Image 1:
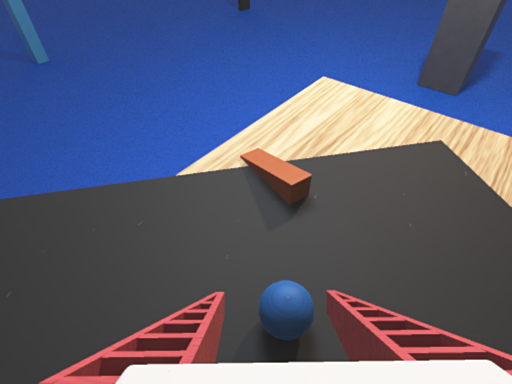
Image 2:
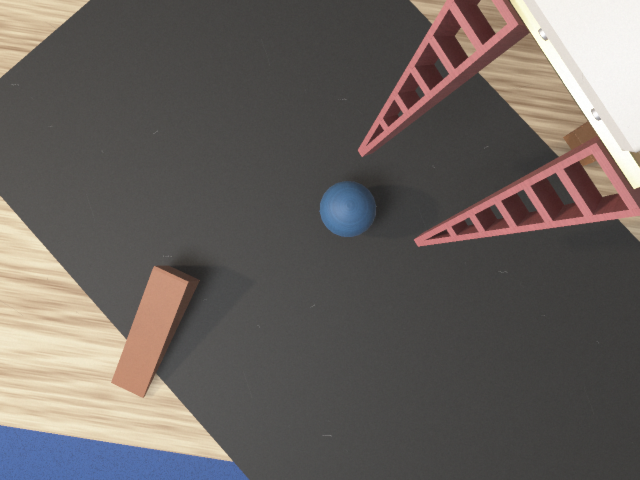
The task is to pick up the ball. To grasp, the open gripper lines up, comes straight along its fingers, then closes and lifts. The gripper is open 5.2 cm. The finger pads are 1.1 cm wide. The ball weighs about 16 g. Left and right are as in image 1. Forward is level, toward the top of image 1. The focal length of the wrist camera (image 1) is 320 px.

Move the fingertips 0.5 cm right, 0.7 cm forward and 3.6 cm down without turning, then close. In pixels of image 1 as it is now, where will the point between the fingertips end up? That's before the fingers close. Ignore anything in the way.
(281, 319)

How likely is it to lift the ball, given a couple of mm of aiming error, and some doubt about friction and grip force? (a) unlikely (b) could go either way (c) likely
a

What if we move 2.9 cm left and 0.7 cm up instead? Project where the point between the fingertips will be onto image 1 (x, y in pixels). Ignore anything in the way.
(218, 295)

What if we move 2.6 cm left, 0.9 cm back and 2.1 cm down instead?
(226, 335)

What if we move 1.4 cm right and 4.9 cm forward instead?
(295, 226)

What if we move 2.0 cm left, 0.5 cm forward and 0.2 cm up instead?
(235, 291)

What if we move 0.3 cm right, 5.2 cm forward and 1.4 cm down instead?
(276, 236)

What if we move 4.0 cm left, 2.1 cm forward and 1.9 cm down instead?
(206, 283)

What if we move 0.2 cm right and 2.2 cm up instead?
(281, 279)
